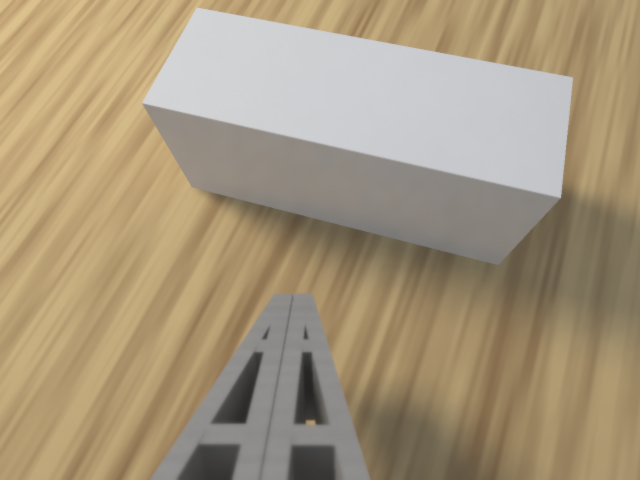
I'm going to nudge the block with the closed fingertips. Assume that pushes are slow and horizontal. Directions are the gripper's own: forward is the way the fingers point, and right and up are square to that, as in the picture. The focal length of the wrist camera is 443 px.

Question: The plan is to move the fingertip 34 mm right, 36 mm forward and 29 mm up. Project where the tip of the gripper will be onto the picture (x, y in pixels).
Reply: [426, 148]

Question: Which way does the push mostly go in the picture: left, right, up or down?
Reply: up

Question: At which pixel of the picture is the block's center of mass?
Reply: [352, 140]

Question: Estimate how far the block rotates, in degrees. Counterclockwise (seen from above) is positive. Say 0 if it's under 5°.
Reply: 27

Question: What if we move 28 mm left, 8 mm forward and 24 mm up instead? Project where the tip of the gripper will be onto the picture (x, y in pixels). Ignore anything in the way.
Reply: [165, 211]
